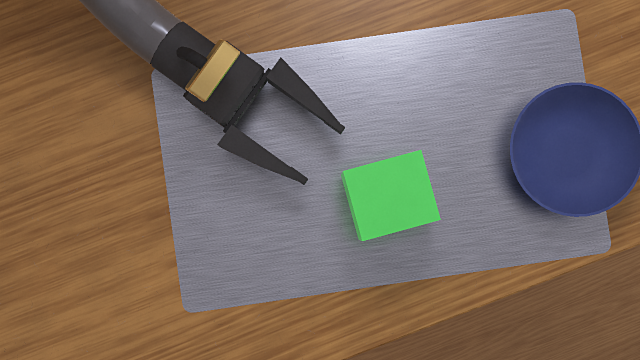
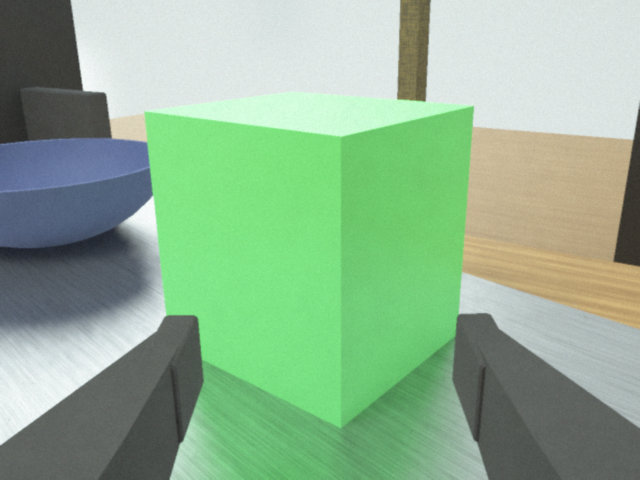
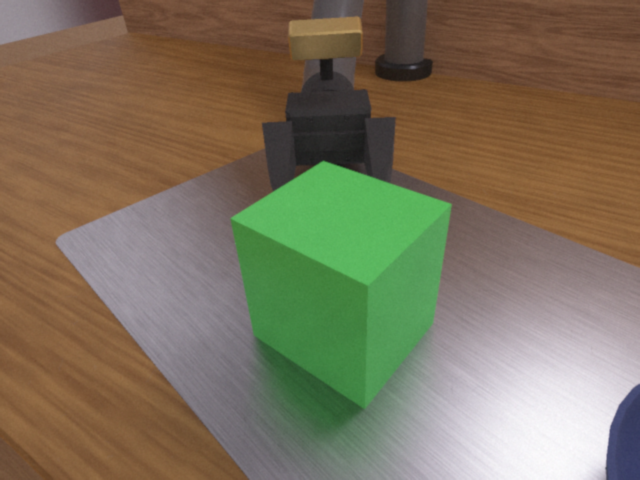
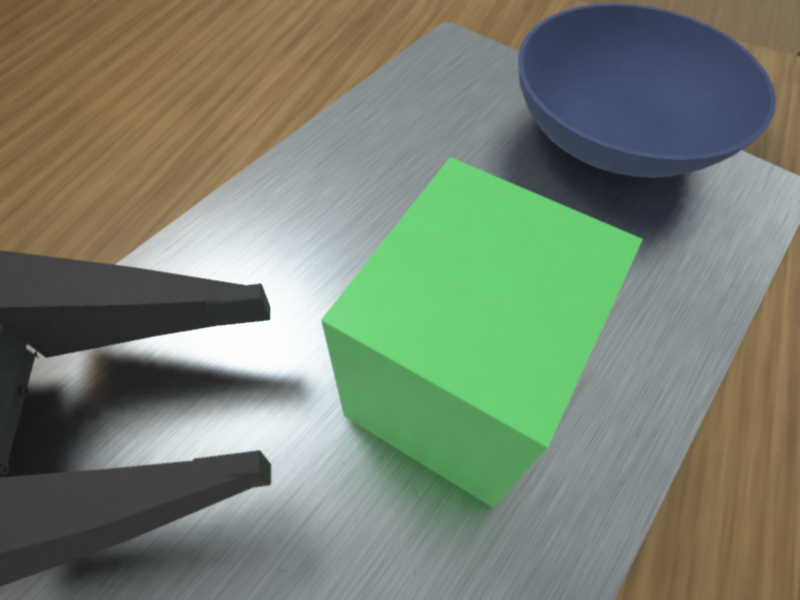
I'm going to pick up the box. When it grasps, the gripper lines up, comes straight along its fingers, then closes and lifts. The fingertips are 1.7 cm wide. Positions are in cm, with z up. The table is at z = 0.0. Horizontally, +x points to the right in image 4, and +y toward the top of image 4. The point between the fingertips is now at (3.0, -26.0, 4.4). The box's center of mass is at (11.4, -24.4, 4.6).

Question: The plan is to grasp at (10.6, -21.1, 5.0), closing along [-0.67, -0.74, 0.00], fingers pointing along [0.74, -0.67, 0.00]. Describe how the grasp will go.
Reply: A finger hits the box on the way in.
